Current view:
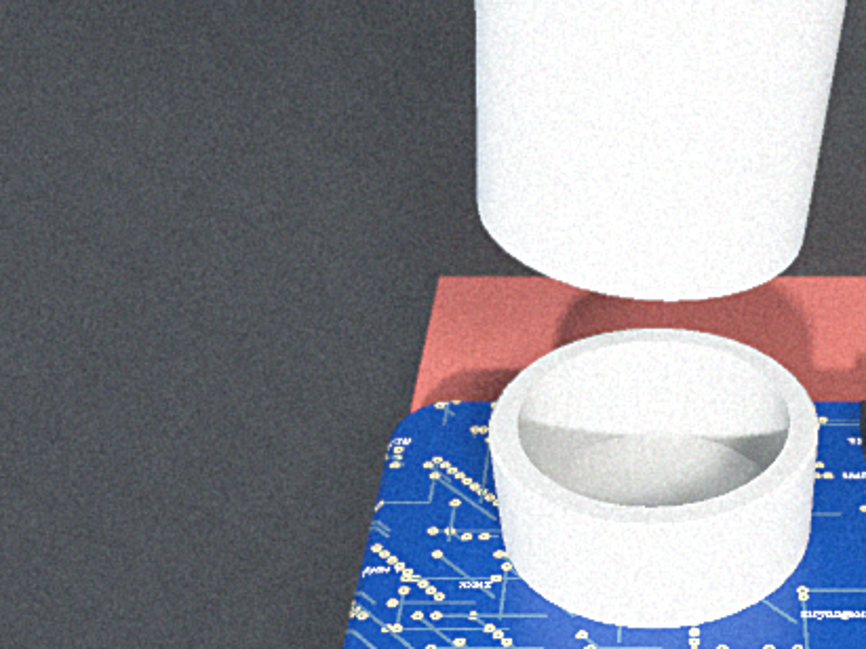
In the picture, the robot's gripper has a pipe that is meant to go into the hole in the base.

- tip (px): (642, 211)
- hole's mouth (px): (653, 419)
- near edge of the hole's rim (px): (656, 507)
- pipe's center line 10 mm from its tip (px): (654, 75)
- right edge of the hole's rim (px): (789, 416)
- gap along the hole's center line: 23.2 mm
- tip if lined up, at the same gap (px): (646, 172)
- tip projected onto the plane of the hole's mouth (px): (650, 459)
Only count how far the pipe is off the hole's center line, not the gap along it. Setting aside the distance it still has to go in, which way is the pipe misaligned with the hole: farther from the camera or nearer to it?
Nearer
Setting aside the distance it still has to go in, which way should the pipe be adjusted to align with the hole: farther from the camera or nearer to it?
Farther
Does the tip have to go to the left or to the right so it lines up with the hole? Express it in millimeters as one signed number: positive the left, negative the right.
-0.4
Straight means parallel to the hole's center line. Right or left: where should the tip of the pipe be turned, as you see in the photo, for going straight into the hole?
right
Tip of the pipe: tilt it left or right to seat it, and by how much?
Right by 6°
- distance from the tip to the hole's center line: 6.0 mm
